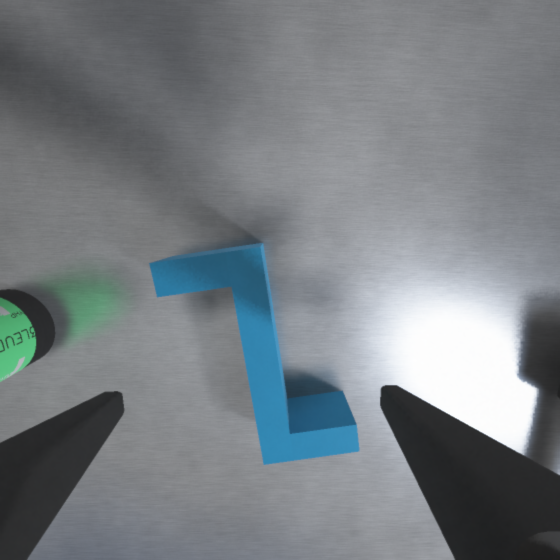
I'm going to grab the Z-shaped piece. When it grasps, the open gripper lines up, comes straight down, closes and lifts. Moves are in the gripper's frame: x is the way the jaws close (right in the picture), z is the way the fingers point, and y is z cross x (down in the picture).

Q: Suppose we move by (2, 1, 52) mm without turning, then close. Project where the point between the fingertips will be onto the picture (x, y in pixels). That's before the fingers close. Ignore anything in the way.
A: (262, 348)

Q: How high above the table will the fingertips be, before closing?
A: 15 mm

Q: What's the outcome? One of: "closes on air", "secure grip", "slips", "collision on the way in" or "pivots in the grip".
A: secure grip

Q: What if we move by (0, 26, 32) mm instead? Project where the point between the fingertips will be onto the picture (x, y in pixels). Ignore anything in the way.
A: (258, 406)

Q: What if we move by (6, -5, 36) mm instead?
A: (268, 351)
